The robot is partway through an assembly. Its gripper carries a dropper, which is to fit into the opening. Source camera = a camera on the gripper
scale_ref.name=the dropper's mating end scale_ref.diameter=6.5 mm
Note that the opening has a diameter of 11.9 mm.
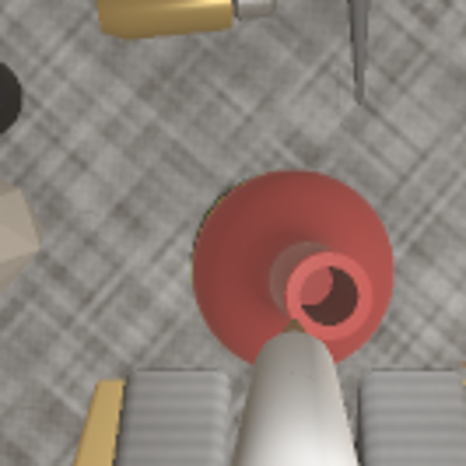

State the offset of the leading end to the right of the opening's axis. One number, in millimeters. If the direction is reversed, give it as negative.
-13.5
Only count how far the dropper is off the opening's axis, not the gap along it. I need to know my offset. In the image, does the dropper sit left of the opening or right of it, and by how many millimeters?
Left of it, 13.5 mm
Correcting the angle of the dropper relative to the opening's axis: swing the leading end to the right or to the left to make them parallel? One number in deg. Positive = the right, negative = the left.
-5
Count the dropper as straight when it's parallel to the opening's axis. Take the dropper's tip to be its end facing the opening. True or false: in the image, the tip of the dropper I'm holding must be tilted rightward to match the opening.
False
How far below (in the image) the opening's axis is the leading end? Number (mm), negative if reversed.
-2.6
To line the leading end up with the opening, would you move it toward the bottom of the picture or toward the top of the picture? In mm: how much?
Down, 2.6 mm
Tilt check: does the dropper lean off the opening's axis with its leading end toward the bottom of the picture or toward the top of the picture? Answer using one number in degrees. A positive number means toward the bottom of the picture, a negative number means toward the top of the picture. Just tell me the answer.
0
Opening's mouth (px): (329, 296)
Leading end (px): (294, 323)
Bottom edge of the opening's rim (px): (329, 325)
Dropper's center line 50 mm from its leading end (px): (294, 387)
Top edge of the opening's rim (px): (329, 266)
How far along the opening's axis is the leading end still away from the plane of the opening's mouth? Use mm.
Unclear from nearly end-on: roughly 64 to 86 mm. A look from the side would settle it.
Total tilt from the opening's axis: 5°
